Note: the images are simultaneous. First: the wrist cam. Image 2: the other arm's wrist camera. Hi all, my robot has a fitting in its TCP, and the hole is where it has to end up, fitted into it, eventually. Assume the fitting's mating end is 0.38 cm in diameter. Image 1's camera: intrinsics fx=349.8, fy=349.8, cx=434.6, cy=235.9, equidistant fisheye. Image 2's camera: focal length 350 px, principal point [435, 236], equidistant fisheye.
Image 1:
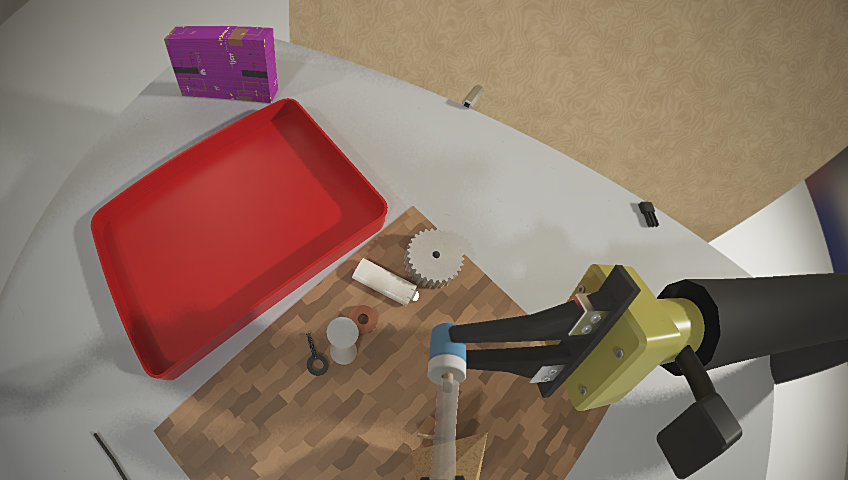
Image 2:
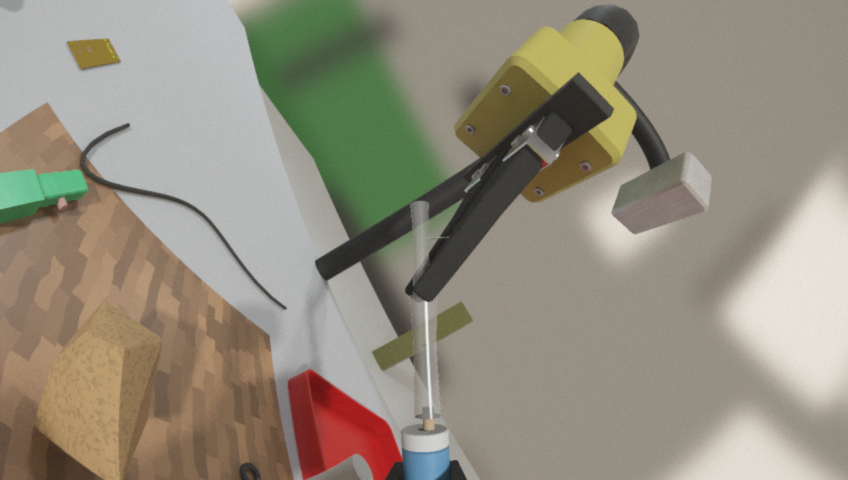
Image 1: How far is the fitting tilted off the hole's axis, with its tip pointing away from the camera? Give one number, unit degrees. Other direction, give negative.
0
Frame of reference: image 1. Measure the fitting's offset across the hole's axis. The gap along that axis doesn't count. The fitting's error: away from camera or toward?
Toward the camera.
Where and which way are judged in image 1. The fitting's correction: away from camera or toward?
Away from the camera.
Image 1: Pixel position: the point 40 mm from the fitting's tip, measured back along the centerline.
[443, 467]
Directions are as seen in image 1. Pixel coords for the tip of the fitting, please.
[448, 375]
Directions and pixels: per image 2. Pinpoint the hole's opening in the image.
[424, 429]
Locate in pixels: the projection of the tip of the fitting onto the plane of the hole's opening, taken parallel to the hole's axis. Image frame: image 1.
[448, 374]
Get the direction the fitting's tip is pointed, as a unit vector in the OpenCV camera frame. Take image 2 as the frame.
[0.04, 0.96, -0.28]
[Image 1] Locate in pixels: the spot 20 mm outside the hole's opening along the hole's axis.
[444, 419]
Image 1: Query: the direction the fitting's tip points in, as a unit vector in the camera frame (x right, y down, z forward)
[0.07, -0.56, 0.83]
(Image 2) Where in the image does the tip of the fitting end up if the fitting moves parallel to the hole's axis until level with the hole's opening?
[428, 429]
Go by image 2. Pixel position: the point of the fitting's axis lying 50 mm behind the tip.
[422, 283]
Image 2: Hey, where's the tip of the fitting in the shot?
[428, 428]
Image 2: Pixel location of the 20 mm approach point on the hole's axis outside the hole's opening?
[421, 372]
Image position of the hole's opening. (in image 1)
[446, 376]
